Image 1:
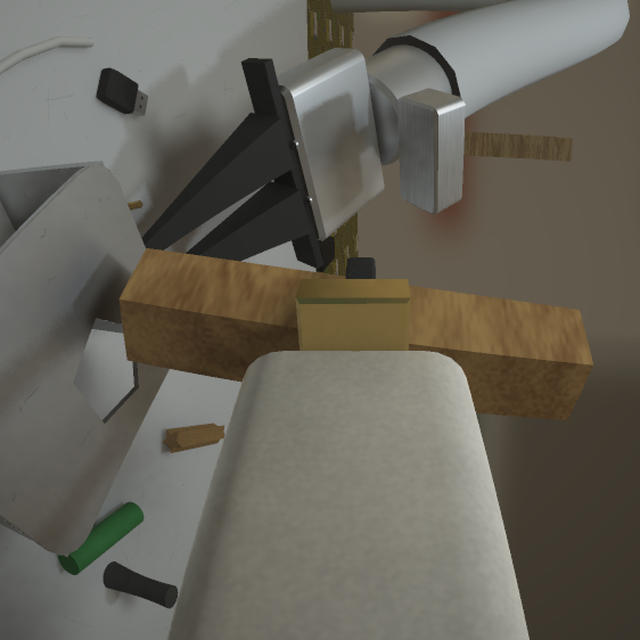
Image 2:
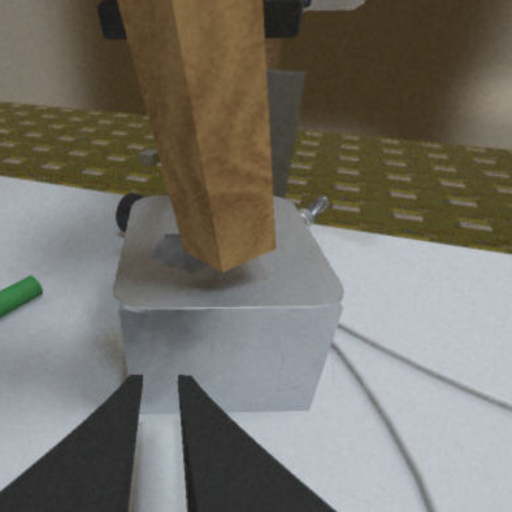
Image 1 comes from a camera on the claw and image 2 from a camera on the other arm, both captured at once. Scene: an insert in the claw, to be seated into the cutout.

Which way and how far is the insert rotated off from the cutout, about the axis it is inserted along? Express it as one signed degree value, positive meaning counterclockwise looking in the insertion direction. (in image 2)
-15°

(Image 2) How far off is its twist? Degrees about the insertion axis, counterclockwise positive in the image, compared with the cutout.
-15

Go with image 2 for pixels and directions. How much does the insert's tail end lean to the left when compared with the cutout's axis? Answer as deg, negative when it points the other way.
12

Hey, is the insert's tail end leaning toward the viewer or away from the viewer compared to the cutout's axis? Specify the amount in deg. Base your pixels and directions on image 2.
7 degrees toward

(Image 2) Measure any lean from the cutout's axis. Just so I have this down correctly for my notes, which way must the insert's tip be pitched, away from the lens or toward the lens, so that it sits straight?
Toward

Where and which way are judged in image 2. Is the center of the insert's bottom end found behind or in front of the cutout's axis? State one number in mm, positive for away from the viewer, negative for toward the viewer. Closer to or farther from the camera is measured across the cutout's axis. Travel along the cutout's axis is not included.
-14

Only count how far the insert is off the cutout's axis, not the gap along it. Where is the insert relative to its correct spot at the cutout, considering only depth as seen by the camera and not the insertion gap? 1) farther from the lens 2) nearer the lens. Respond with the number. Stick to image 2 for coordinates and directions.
2
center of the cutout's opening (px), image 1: (110, 368)
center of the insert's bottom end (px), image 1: (142, 305)
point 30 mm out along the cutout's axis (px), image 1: (182, 381)
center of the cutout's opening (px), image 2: (189, 249)
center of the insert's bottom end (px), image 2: (230, 240)
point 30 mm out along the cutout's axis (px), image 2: (190, 183)
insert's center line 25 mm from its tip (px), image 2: (221, 182)
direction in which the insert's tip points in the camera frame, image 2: [0.19, 0.69, 0.70]
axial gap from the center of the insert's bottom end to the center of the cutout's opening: 13 mm
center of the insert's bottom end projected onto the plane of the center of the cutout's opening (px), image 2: (228, 268)
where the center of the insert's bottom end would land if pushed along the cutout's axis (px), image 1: (113, 302)

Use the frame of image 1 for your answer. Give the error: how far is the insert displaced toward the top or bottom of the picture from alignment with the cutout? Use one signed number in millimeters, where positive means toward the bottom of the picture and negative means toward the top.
-22 mm

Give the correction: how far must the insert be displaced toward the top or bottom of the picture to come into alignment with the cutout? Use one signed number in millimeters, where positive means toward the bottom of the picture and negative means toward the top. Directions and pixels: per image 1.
+22 mm
